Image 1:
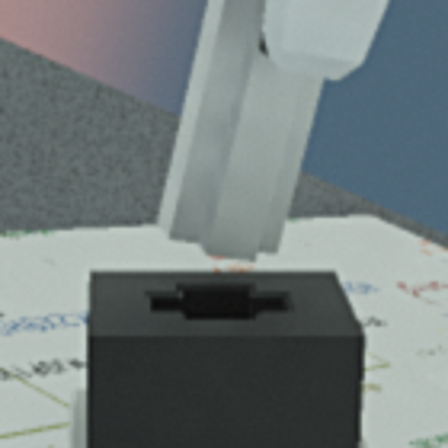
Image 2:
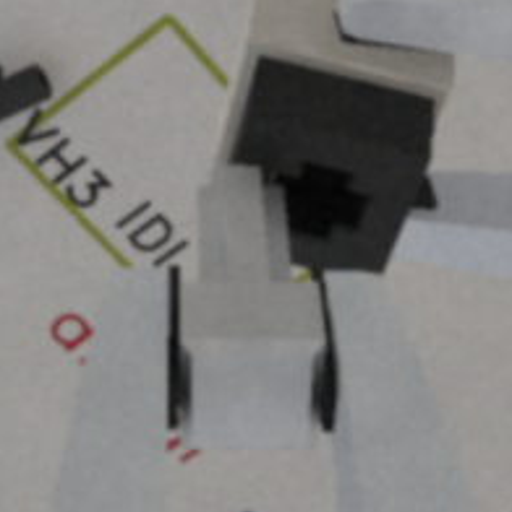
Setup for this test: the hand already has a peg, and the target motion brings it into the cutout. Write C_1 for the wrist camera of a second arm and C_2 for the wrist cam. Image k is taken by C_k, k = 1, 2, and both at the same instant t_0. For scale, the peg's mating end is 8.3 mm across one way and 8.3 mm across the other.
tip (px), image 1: [217, 238]
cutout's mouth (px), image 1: [218, 301]
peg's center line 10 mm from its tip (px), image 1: [249, 105]
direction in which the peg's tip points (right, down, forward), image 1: [-0.21, 0.87, 0.46]
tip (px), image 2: [239, 202]
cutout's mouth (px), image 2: [316, 203]
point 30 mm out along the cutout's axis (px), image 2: [288, 433]
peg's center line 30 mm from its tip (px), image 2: [250, 391]
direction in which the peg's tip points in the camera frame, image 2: [-0.03, -0.60, 0.80]
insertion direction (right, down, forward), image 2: [0.12, -0.73, 0.68]
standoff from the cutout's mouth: 2.7 mm
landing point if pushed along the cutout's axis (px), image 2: [242, 184]
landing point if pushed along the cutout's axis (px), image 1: [216, 274]

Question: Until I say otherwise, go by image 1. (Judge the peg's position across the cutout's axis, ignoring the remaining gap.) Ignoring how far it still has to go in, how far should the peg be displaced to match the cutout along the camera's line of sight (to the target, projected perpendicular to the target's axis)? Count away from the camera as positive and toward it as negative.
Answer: -7.7 mm

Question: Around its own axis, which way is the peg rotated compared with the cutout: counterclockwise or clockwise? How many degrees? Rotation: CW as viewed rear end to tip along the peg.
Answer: counterclockwise, 12°

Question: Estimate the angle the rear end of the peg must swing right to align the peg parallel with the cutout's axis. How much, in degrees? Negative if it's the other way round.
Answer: -12

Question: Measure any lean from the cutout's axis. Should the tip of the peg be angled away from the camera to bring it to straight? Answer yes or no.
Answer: no
